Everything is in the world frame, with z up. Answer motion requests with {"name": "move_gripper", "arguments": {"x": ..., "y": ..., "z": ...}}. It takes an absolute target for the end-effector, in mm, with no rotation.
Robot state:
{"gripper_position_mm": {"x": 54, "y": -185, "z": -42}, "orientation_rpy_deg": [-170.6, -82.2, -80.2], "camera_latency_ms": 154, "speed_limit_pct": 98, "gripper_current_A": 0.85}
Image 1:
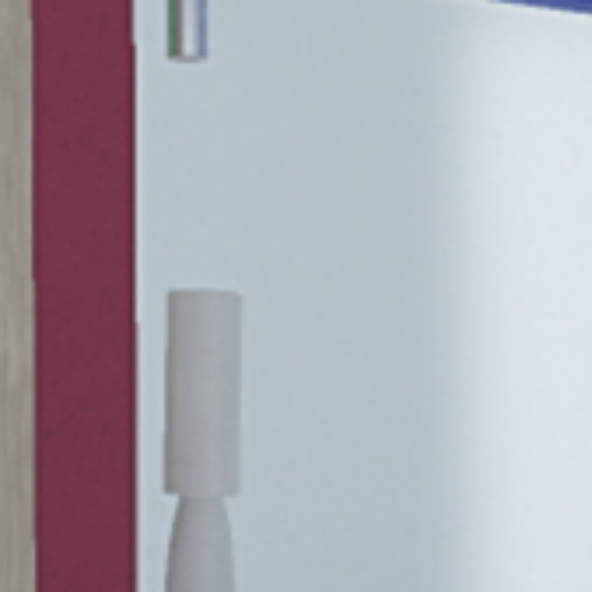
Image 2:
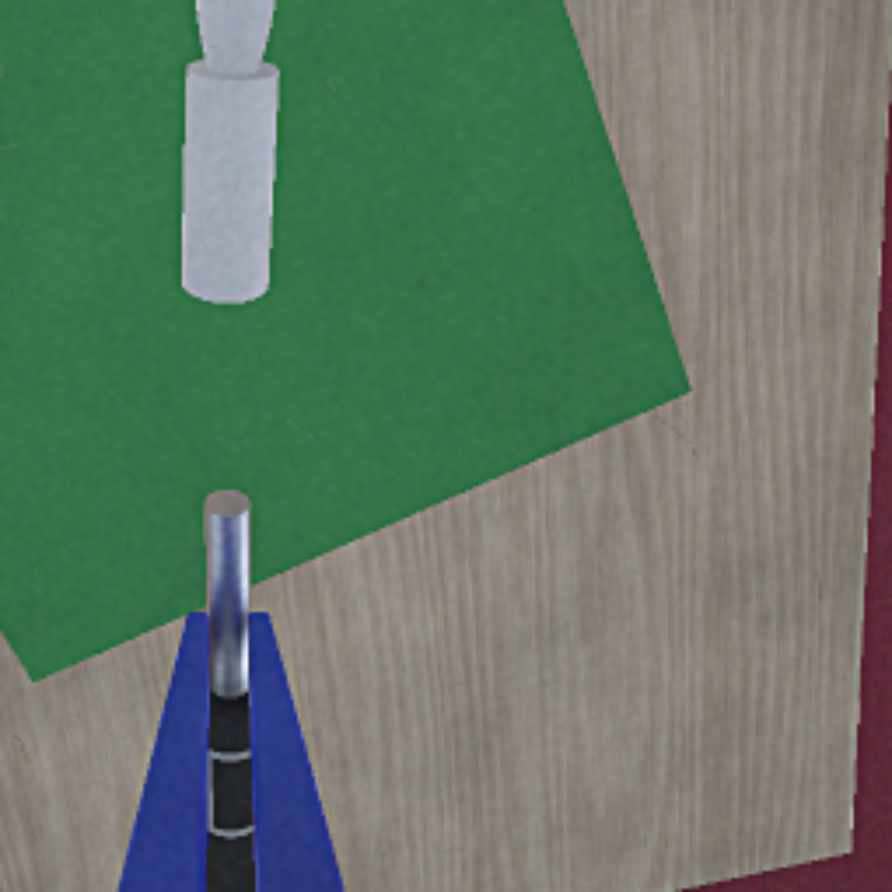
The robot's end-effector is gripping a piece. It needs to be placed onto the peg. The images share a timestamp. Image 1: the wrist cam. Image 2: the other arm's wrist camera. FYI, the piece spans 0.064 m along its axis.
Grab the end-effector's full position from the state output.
{"x": 54, "y": -185, "z": -42}
